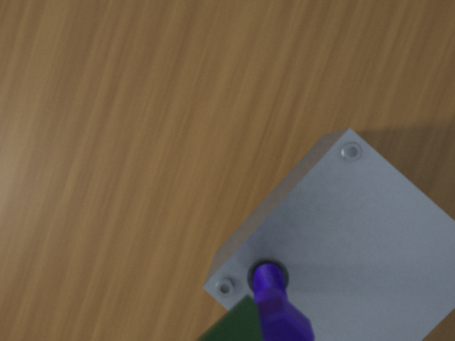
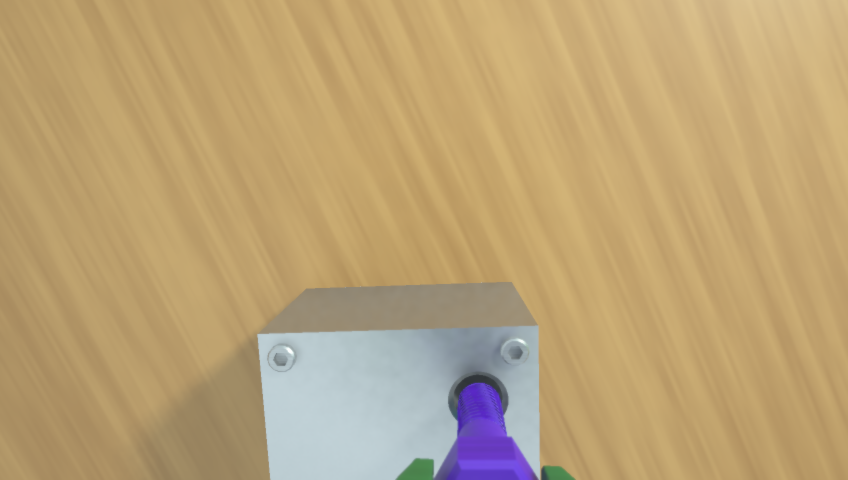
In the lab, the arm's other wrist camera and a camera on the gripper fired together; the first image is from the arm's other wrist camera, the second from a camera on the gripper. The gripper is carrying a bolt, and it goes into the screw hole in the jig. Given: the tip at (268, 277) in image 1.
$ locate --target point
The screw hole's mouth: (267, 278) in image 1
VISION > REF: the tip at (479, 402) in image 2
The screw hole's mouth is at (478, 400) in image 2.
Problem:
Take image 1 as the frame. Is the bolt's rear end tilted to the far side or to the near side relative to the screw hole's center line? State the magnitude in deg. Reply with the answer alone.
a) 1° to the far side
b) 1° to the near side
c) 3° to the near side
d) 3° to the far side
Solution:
d
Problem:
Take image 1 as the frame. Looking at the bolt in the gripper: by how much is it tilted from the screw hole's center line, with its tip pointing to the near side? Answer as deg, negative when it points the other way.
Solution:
3
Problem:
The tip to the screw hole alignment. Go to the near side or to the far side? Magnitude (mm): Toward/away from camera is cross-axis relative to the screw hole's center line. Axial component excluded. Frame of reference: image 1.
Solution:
Far side, 0.4 mm
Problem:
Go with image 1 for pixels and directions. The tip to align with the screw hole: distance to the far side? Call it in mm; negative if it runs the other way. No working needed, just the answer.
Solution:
0.4
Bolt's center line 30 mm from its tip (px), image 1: (273, 325)
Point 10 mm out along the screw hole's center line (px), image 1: (269, 289)
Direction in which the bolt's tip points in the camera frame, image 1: [0.07, -0.10, 0.99]
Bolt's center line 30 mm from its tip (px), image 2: (485, 473)
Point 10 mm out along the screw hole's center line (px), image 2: (481, 421)
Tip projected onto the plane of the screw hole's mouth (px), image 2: (479, 401)
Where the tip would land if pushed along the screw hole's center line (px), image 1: (268, 277)
